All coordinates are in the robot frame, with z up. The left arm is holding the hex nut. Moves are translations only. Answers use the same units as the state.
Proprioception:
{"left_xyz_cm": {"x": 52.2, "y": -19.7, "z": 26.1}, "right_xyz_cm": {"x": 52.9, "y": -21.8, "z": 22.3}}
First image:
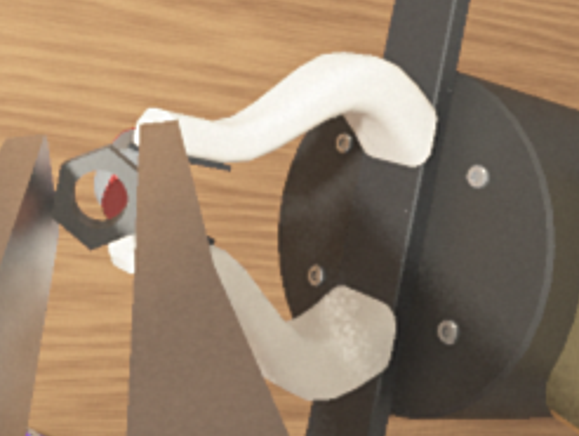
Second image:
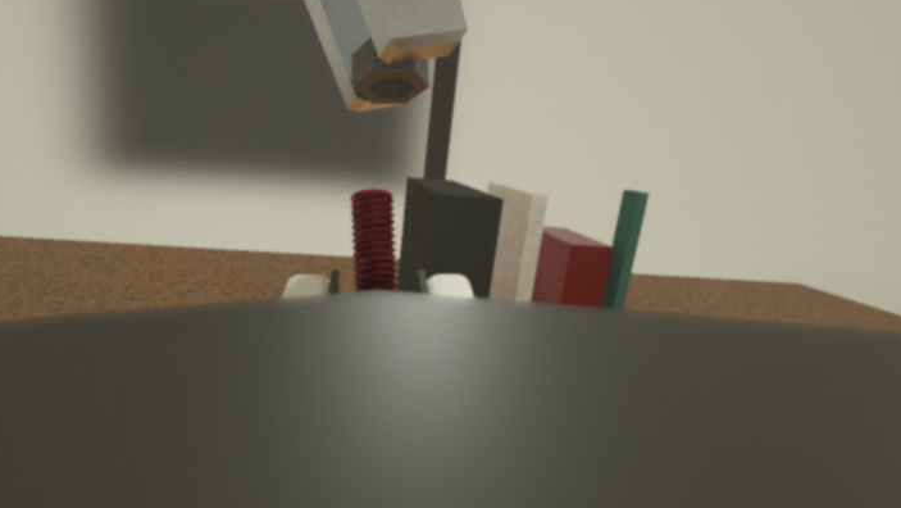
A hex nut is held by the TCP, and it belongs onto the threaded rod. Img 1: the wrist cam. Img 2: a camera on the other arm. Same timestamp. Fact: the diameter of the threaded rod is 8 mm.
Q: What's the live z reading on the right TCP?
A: 22.3 cm

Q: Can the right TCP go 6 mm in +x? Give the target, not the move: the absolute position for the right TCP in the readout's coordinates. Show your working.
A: Now at {"x": 52.9, "y": -21.8, "z": 22.3}
Move by {"x": 0.6, "y": 0.0, "z": 0.0}
x: 52.9 + 0.6 = 53.5
y: -21.8 + 0.0 = -21.8
z: 22.3 + 0.0 = 22.3
Final answer: {"x": 53.5, "y": -21.8, "z": 22.3}
